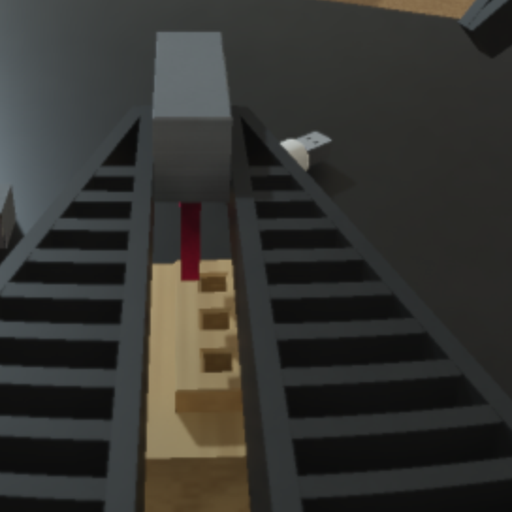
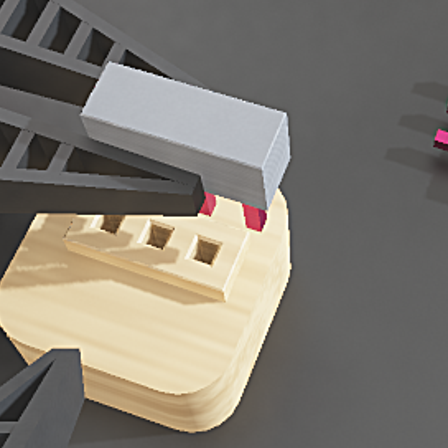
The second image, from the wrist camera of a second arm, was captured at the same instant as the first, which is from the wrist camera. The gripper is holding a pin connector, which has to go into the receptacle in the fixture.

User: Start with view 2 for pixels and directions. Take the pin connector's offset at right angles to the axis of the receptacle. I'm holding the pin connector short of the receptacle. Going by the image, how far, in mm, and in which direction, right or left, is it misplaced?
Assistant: 12.5 mm, right
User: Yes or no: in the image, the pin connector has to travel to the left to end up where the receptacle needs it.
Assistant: Yes
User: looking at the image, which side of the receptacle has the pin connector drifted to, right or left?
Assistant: right
